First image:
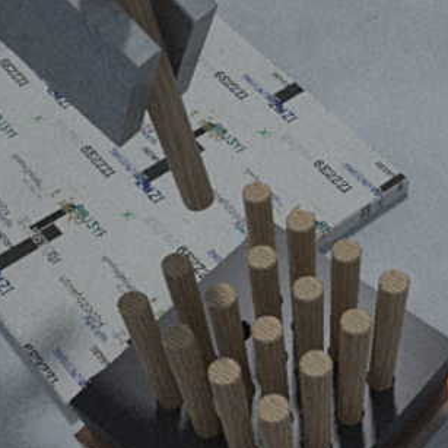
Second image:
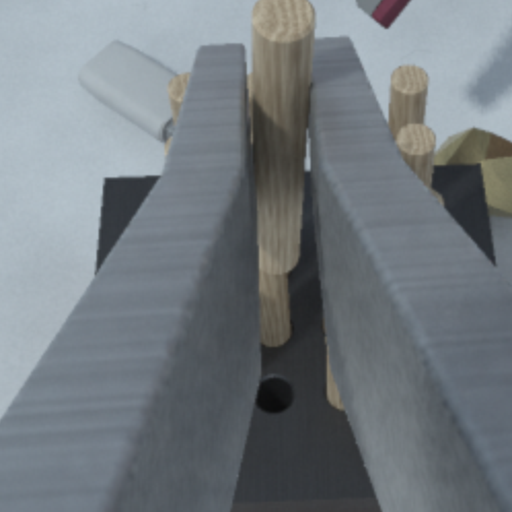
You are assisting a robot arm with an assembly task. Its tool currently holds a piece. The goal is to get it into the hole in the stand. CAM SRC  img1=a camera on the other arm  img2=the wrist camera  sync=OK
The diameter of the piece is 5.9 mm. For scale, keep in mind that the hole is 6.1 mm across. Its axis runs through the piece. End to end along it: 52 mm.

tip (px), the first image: [199, 200]
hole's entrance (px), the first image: [237, 331]
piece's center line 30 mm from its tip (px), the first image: [144, 50]
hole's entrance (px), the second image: [274, 393]
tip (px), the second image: [276, 254]
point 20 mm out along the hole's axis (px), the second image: [268, 337]
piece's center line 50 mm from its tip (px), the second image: [283, 26]
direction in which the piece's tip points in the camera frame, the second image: [-0.04, 0.52, 0.85]
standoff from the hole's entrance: 44.9 mm
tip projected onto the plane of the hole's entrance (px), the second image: [287, 398]
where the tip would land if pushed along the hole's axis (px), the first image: [228, 335]

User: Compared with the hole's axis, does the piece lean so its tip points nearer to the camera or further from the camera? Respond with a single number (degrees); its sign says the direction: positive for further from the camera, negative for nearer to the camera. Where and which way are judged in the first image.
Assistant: -3

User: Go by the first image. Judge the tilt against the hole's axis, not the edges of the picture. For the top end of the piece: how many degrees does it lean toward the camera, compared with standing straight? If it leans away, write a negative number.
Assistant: -3°

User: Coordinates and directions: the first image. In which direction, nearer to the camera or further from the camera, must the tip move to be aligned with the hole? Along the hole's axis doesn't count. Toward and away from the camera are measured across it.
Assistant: further

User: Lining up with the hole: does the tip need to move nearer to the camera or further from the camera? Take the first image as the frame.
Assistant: further

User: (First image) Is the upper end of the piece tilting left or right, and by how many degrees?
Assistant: Left, 6 degrees

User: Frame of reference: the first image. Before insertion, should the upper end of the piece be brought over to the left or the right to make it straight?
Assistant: right

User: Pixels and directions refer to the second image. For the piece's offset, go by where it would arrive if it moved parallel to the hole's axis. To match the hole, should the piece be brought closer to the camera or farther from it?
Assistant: Farther

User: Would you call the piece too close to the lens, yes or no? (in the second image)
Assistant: Yes
